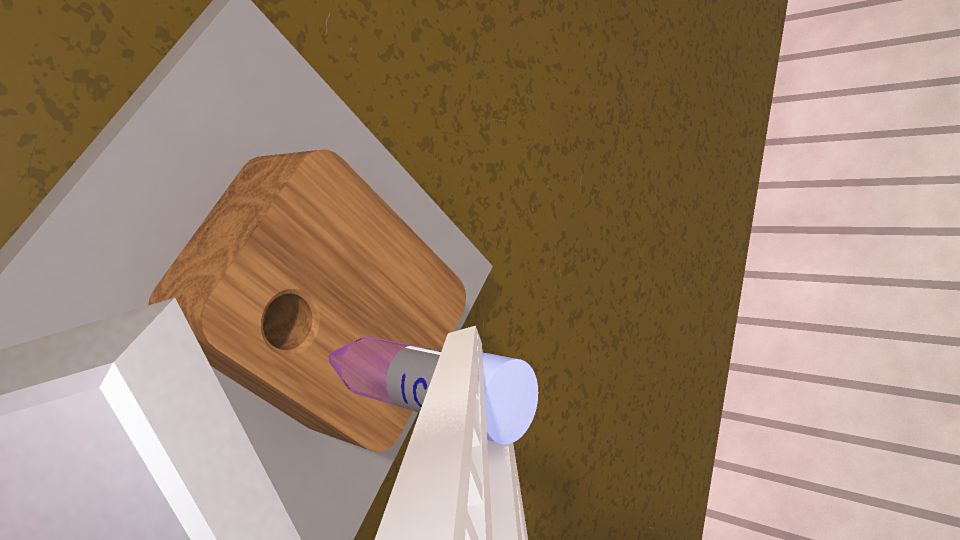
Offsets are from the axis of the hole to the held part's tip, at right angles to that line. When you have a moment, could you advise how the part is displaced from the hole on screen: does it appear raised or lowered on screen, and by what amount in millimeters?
Lowered, 7 mm
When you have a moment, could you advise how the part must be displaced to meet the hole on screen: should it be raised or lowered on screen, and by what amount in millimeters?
Raised, 7 mm
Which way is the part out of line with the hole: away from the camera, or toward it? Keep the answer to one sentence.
It is out of line away from the camera.
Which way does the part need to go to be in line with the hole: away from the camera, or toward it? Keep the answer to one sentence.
It needs to go toward the camera.
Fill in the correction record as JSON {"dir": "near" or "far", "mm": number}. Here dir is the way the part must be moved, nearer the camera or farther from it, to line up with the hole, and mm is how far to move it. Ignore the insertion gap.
{"dir": "near", "mm": 3}
